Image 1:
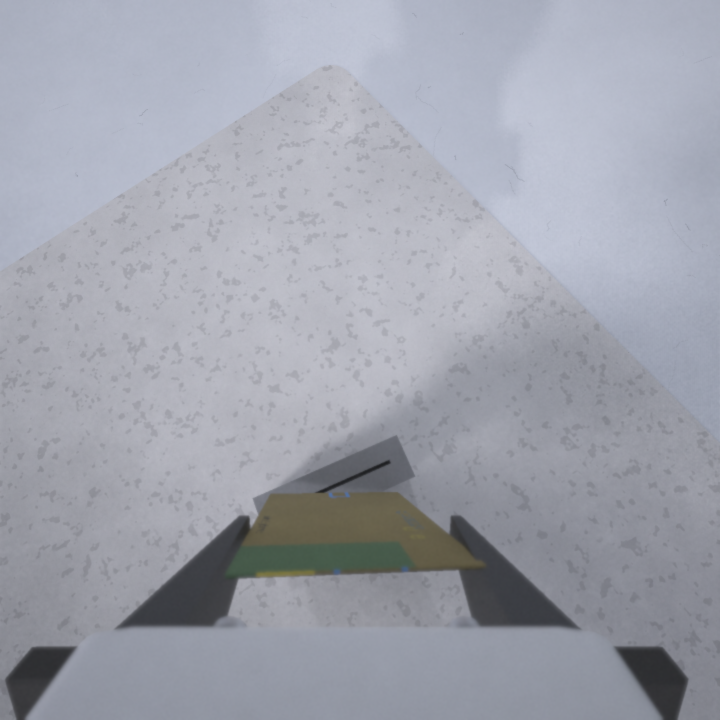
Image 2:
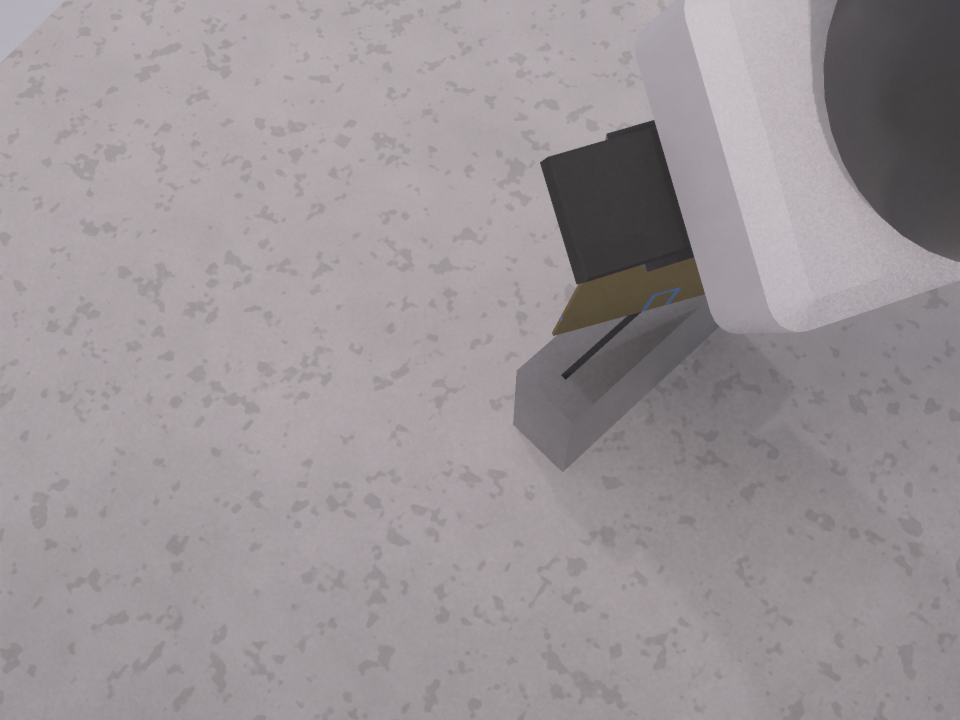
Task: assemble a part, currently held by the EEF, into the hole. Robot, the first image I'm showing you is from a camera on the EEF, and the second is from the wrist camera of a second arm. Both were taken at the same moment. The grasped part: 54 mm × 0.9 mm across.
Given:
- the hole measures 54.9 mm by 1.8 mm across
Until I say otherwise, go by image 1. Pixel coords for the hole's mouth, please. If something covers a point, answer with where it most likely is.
[333, 486]

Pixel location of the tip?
[335, 493]

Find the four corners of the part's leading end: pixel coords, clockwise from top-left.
[273, 493], [394, 491], [394, 493], [273, 495]

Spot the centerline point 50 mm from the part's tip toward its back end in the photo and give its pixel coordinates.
[345, 525]

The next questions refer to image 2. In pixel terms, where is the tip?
[649, 308]

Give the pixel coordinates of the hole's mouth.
[638, 310]

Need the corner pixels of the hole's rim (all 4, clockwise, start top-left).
[562, 373], [704, 246], [709, 250], [567, 378]

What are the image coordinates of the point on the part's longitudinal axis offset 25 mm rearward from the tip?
[682, 261]

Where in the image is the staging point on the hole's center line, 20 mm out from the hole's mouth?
[649, 271]

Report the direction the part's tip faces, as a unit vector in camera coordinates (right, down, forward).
[-0.16, 0.39, 0.91]

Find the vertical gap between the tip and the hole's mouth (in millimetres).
5 mm

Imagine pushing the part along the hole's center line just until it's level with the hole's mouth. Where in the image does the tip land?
[646, 317]

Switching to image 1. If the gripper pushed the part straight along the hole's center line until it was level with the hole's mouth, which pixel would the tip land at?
[335, 492]

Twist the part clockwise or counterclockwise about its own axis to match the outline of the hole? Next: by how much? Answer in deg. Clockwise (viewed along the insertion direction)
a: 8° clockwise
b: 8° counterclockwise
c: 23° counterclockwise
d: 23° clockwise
c

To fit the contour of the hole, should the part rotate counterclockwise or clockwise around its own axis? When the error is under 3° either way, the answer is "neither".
Counterclockwise

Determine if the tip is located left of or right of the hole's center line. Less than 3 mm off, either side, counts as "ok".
ok

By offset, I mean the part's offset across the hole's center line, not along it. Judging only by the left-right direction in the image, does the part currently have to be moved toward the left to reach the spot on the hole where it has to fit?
Yes

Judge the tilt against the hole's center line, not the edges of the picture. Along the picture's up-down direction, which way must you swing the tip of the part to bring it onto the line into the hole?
Downward

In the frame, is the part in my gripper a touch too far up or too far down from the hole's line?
down

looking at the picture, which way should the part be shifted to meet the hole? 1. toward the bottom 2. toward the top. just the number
2

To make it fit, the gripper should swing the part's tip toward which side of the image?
Right

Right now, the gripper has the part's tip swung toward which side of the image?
Left

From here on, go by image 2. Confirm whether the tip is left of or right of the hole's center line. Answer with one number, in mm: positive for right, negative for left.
3

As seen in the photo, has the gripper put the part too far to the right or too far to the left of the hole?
It has put it too far to the right.
